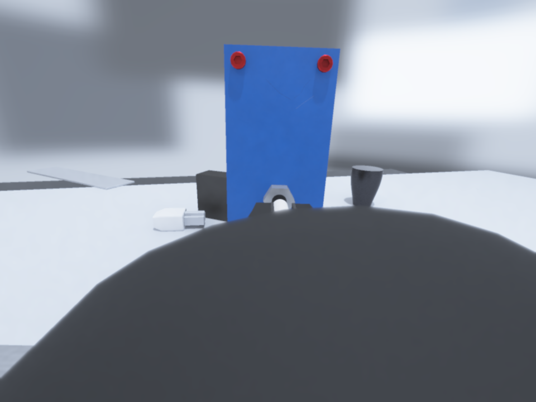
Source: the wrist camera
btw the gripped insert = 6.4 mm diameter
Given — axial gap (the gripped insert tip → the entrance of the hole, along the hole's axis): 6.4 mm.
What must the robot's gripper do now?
It's lined up and straight, so slide it straight in.
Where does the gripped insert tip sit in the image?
(279, 206)
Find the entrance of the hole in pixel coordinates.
(279, 201)
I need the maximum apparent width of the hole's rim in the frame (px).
15
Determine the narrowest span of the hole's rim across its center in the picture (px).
14
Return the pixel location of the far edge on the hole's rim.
(280, 208)
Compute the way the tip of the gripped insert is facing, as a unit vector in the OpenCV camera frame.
[0.00, -0.31, 0.95]
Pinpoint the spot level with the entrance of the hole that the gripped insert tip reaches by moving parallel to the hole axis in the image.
(279, 201)
